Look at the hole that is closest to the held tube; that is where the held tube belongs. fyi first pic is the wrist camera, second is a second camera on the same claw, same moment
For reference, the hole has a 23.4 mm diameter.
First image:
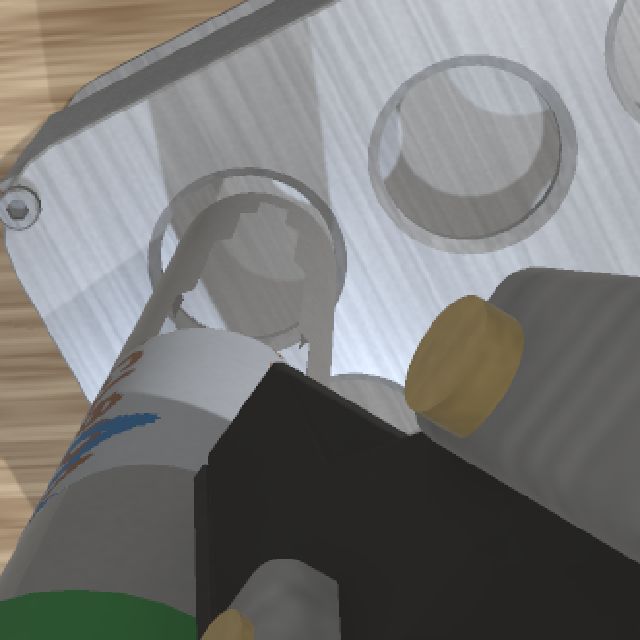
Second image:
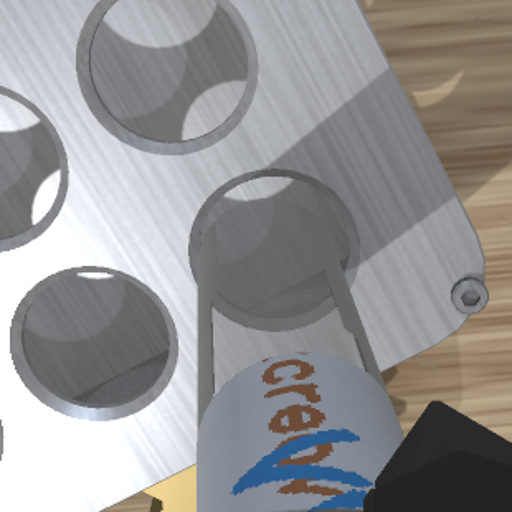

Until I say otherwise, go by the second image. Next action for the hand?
Tilt the held tube's rear end 6° left, pivoting on its tip. Move the held tube 1.1 mm right. Then push it straight in.
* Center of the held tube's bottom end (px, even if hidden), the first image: (256, 267)
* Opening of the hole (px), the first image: (247, 263)
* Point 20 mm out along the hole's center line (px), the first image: (247, 321)
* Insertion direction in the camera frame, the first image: [0.07, -0.23, 0.97]
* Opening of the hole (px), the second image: (274, 252)
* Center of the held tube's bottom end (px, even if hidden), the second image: (266, 260)
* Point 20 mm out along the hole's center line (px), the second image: (270, 299)
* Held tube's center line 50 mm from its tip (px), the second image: (297, 436)
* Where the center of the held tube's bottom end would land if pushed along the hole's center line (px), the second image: (267, 254)
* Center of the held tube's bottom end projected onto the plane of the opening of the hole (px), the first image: (255, 260)
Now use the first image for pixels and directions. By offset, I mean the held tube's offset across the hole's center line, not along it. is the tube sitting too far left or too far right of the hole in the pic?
too far right
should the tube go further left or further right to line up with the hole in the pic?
further left
